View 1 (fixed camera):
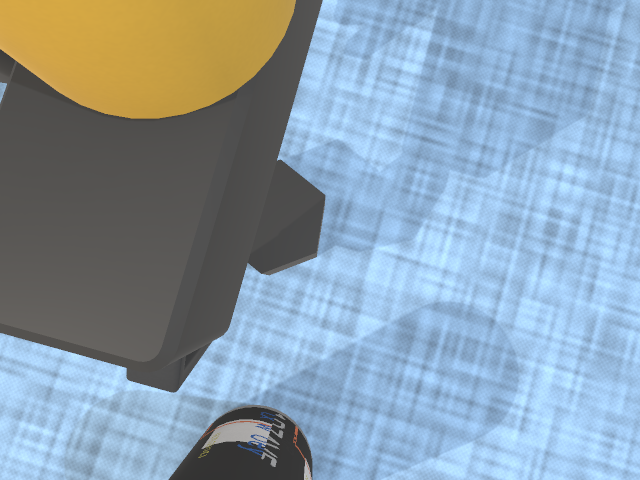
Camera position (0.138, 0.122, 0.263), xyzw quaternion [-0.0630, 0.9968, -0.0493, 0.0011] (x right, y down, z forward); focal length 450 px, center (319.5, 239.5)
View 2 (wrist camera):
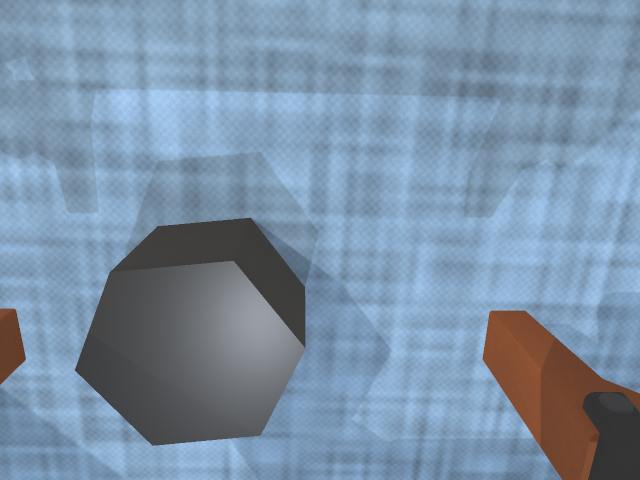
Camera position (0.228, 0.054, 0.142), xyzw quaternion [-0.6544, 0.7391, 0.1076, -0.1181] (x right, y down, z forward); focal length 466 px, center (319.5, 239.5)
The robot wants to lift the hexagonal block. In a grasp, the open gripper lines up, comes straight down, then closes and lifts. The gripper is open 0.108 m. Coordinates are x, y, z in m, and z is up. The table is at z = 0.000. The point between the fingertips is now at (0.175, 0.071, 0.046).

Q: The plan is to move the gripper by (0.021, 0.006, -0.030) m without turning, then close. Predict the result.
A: A finger catches its edge, and pushes it aside.

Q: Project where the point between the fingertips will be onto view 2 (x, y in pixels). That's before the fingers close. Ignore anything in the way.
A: (233, 217)

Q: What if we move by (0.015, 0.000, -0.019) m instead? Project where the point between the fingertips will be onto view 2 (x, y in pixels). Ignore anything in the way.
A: (256, 249)

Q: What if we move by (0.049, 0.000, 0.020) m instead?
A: (198, 132)
